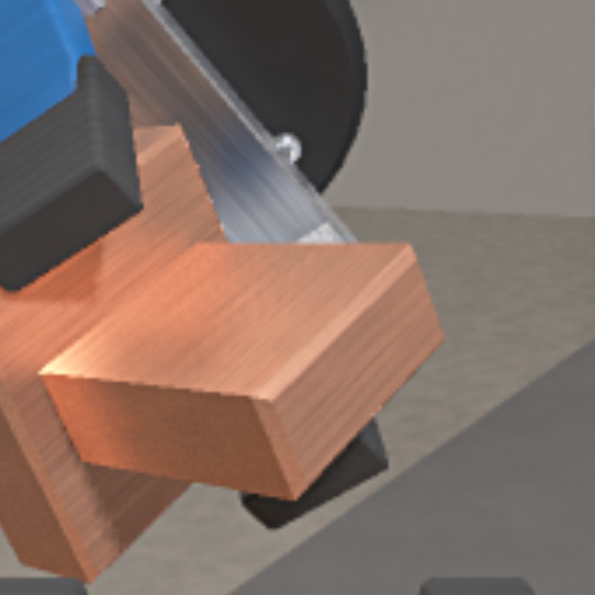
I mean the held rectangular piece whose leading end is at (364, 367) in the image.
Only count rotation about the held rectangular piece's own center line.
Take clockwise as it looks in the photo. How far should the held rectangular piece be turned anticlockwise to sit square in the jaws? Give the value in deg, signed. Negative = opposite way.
+22
